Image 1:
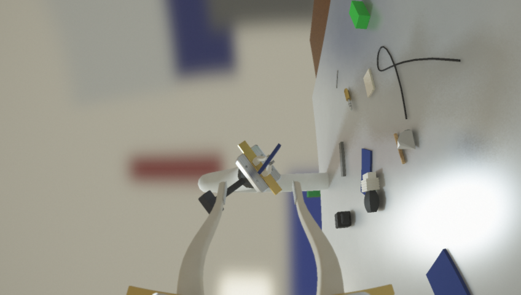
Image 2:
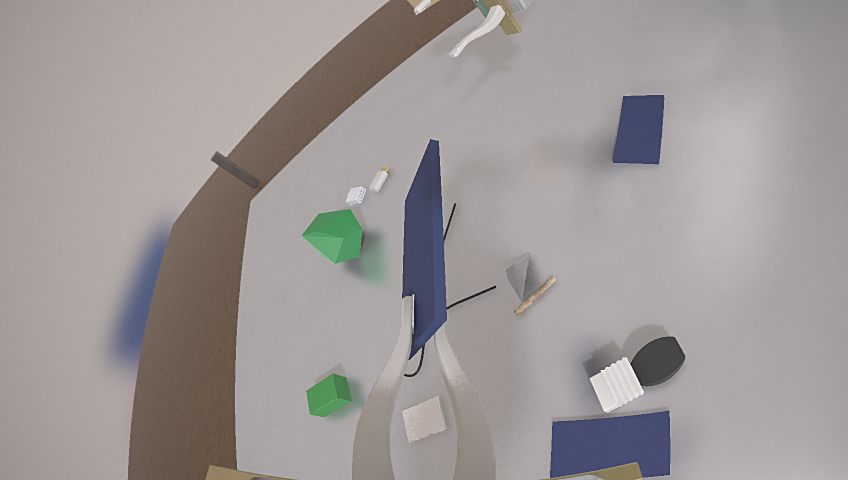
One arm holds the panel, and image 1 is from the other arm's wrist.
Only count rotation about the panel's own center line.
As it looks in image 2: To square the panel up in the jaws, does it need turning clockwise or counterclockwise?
counterclockwise
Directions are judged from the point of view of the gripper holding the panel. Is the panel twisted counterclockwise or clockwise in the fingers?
clockwise
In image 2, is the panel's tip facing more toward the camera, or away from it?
away
